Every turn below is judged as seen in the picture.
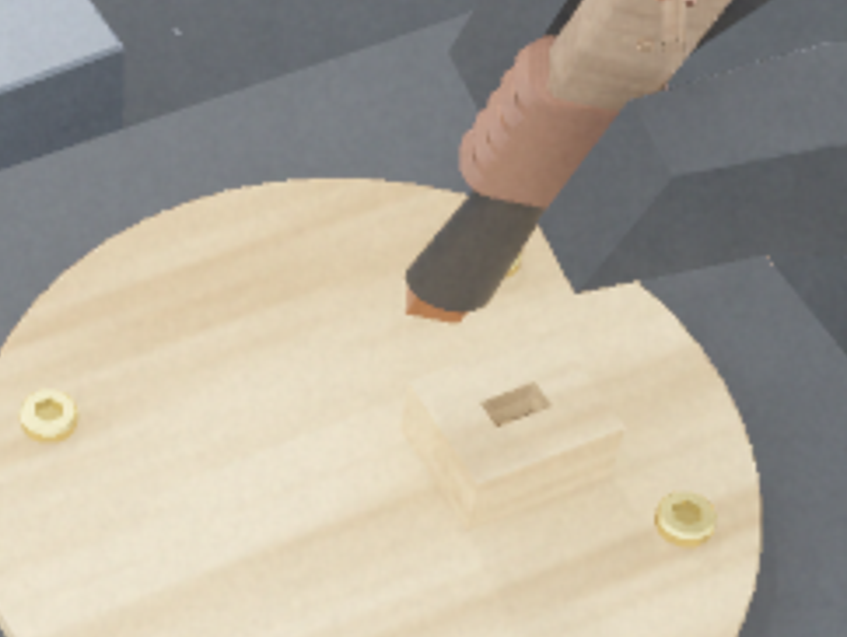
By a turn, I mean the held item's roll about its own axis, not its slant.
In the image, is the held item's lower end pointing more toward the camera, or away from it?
away

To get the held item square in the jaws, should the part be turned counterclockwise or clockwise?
counterclockwise
